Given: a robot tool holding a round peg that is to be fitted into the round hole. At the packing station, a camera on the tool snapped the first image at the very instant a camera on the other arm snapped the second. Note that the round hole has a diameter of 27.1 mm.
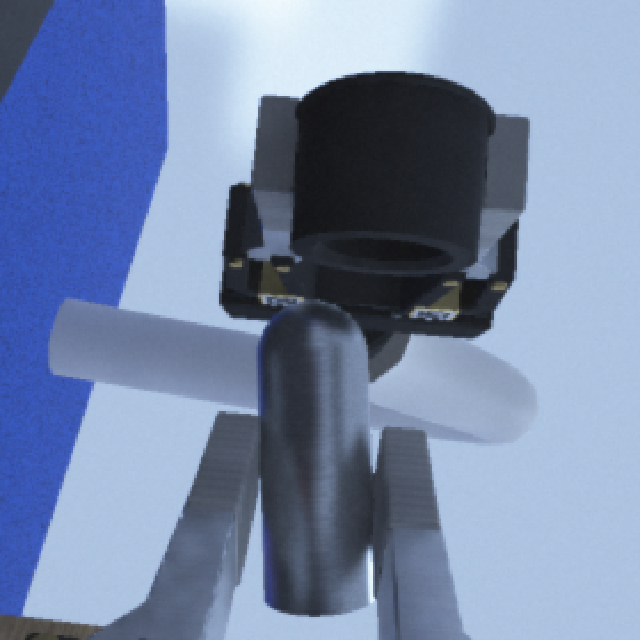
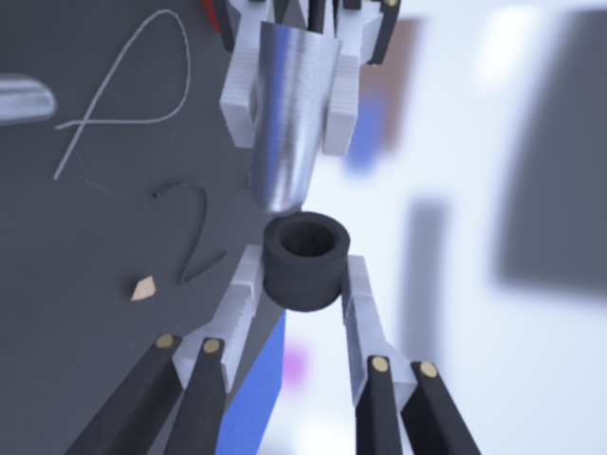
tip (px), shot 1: (310, 302)
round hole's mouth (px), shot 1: (381, 256)
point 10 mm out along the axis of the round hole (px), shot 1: (378, 301)
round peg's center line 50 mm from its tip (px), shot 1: (318, 529)
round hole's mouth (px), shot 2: (307, 234)
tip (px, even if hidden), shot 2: (275, 211)
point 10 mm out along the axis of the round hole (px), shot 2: (308, 217)
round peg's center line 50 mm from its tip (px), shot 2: (294, 85)
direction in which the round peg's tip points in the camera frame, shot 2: [-0.19, 0.78, 0.59]
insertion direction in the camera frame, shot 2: [-0.07, 0.80, 0.60]
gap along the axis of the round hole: 12 mm
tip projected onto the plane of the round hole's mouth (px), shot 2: (275, 231)
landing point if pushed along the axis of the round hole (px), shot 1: (315, 250)

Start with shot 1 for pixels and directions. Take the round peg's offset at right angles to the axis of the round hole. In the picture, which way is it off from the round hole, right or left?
left

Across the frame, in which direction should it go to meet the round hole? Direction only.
right

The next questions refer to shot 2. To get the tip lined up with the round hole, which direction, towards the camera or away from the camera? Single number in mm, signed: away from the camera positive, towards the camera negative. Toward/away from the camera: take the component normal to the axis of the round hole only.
-1
